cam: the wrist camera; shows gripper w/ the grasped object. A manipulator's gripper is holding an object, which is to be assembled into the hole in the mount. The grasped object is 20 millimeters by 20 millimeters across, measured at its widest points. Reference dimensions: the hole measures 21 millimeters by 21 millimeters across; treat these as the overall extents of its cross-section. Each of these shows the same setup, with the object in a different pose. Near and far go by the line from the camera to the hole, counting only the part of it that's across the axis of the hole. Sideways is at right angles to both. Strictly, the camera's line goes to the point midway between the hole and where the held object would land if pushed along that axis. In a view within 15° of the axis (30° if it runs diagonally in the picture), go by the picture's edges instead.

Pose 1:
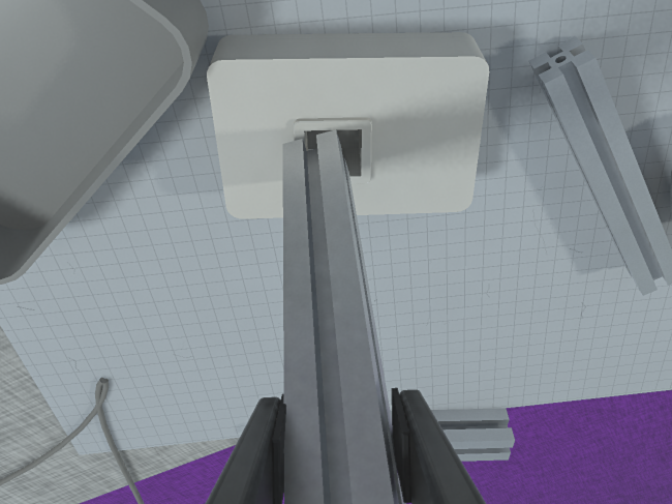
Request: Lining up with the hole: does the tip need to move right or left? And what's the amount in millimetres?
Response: 6.2 mm right
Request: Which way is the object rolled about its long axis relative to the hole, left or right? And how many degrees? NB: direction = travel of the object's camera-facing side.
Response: 14° left
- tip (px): [316, 158]
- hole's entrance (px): [333, 154]

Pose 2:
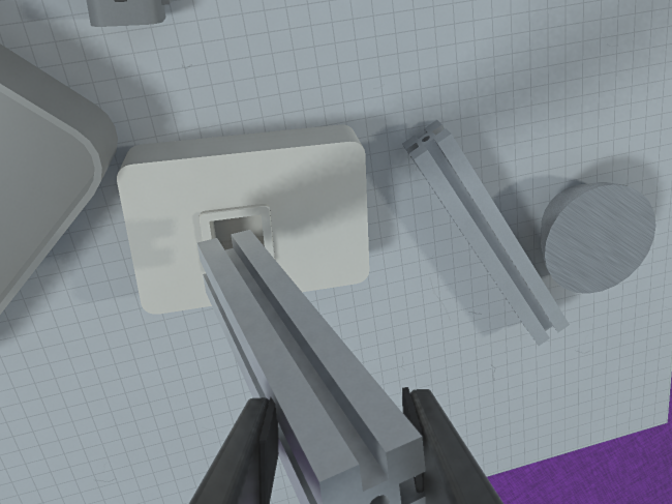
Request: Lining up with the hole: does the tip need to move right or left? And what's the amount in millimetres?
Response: 3.9 mm right
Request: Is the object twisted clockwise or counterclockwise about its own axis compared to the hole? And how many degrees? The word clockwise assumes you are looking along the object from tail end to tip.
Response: 2° counterclockwise
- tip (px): [228, 260]
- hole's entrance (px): [238, 240]

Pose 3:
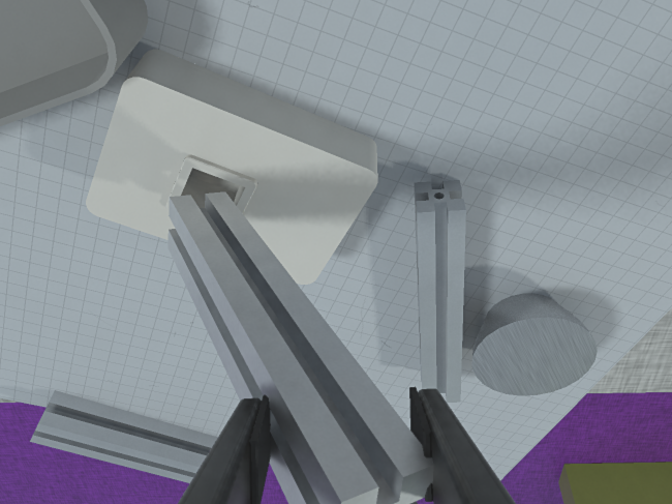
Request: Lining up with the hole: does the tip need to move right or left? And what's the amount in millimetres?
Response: 1.9 mm right
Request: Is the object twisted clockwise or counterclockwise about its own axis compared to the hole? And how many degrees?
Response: 15° counterclockwise
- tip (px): [196, 219]
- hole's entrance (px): [210, 197]

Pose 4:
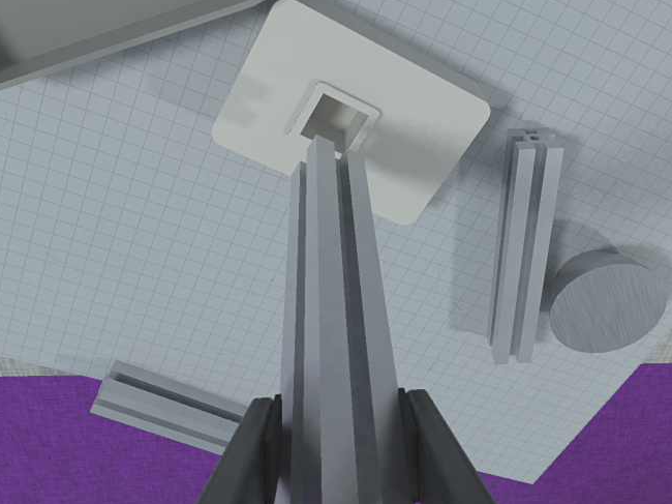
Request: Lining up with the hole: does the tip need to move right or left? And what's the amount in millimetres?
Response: 2.5 mm right
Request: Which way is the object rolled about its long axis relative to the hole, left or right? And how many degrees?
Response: 1° right
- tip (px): [327, 165]
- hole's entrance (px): [334, 125]

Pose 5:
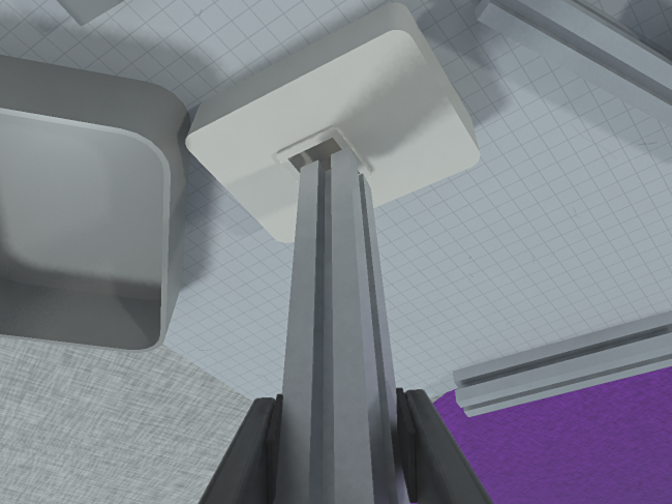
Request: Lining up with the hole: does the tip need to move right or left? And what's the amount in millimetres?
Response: 5.0 mm left
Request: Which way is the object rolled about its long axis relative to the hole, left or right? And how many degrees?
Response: 6° right
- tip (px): [336, 178]
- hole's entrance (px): [324, 166]
